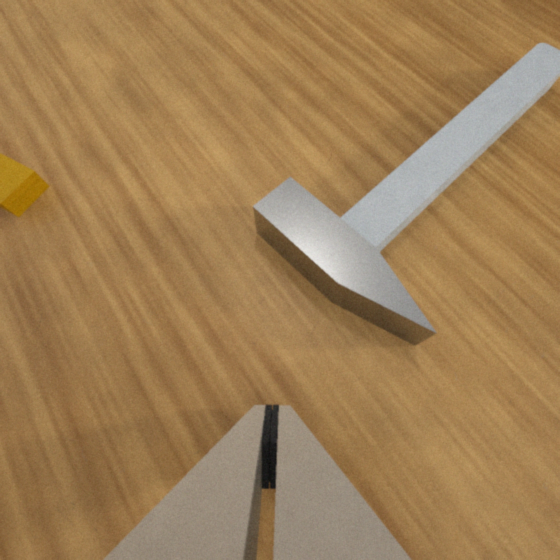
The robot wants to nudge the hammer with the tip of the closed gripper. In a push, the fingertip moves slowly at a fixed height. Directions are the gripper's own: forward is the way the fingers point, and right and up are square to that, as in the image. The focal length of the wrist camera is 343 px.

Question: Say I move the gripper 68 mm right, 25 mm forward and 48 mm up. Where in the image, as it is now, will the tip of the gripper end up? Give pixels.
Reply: (432, 287)

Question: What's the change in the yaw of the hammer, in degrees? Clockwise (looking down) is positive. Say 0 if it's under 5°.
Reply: -32

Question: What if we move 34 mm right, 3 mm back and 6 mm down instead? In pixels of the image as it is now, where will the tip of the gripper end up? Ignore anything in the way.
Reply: (366, 443)
